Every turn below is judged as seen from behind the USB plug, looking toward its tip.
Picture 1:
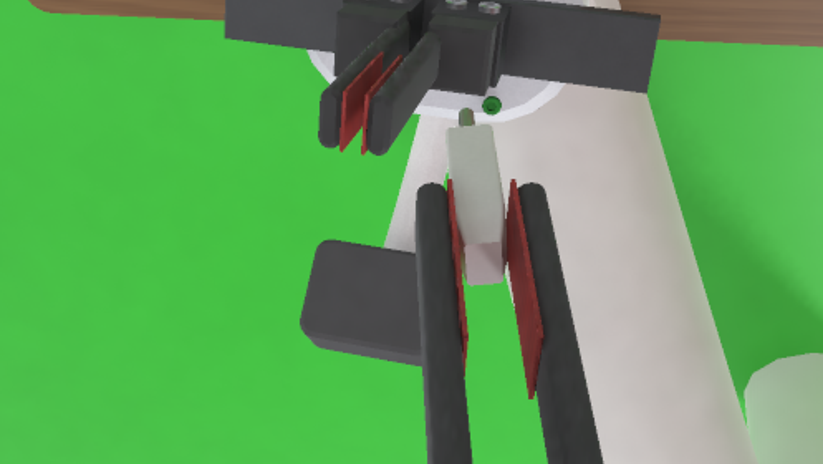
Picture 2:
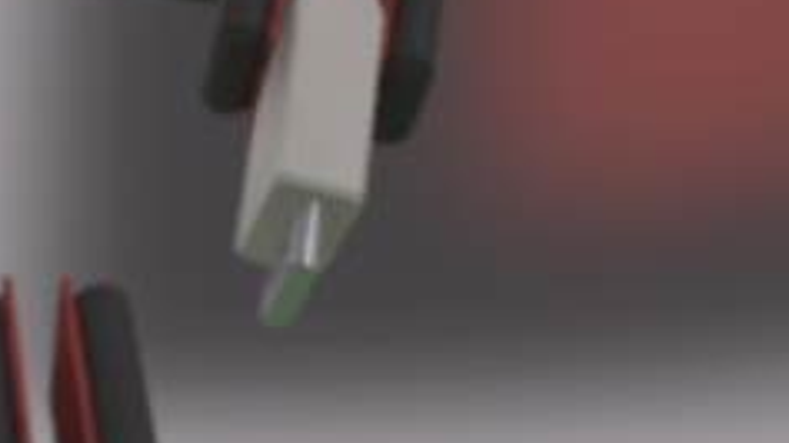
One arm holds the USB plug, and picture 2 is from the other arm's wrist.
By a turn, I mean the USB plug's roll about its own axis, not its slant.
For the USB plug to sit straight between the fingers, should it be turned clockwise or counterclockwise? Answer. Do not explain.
Clockwise
